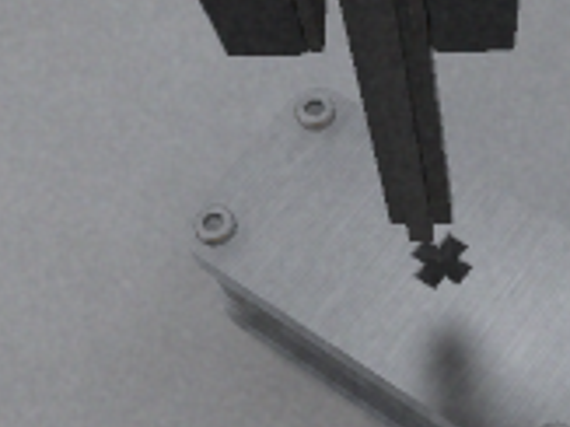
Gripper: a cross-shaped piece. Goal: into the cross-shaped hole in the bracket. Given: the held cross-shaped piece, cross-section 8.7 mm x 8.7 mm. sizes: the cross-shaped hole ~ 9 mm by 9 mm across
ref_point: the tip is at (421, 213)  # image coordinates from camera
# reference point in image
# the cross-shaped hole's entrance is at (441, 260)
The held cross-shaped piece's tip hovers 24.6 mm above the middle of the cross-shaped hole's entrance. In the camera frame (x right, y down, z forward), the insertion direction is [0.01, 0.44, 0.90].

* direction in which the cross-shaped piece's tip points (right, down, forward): [-0.01, 0.43, 0.90]
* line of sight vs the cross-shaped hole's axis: 26°
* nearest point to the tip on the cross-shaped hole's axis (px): (426, 185)
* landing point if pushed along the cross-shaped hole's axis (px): (437, 285)

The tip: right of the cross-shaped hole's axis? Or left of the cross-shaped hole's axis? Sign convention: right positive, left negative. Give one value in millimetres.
-1

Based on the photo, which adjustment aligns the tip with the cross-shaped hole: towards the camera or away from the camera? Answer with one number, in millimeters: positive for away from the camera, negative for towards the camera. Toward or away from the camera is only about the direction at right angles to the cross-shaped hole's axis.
4

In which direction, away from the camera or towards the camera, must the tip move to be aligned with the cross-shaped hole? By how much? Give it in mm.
away, 4 mm

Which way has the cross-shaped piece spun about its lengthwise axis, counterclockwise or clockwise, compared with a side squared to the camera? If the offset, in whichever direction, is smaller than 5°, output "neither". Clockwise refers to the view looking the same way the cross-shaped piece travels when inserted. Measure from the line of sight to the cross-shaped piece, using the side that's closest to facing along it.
clockwise

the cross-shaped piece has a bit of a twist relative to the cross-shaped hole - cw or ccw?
ccw

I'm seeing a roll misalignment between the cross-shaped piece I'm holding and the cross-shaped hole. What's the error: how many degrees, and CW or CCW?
36° CCW
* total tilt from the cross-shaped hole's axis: 2°
